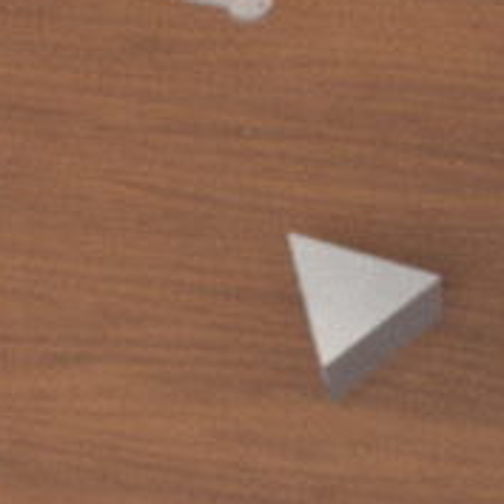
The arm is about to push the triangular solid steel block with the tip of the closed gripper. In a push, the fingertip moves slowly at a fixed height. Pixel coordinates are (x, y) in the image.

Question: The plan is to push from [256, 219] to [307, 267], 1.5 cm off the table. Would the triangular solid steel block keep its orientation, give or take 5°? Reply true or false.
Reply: true
